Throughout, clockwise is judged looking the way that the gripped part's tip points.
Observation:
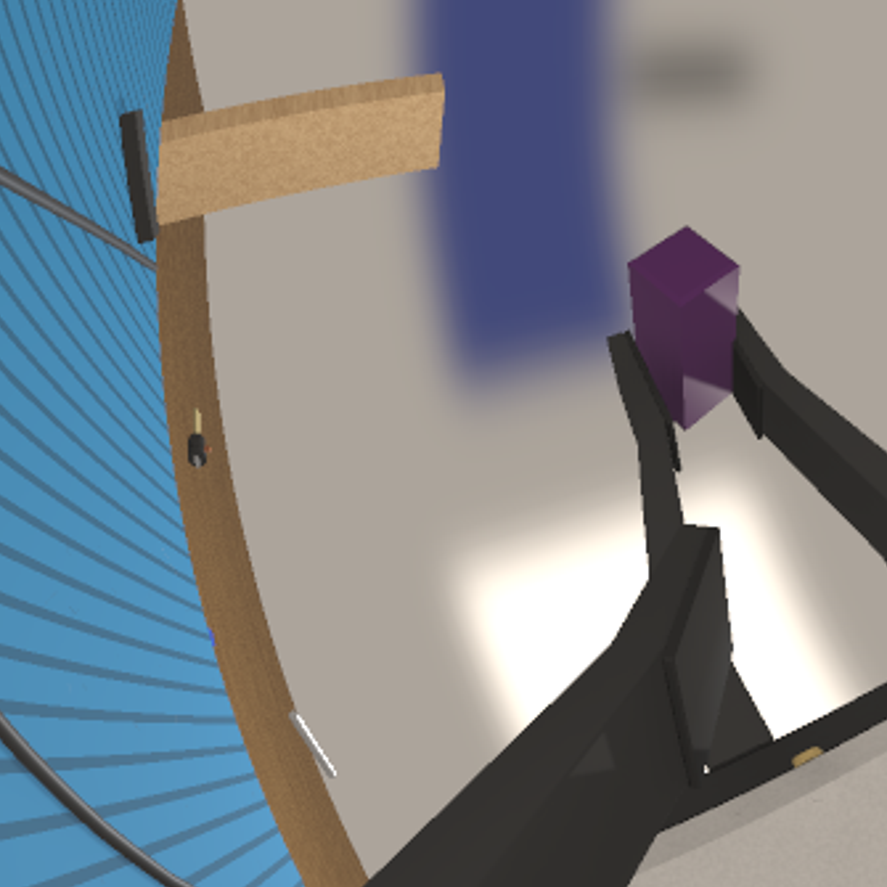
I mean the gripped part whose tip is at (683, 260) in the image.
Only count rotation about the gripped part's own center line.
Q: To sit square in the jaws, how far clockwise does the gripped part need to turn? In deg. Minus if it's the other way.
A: -20.5
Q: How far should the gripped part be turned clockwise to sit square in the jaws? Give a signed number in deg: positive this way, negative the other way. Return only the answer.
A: -20.5
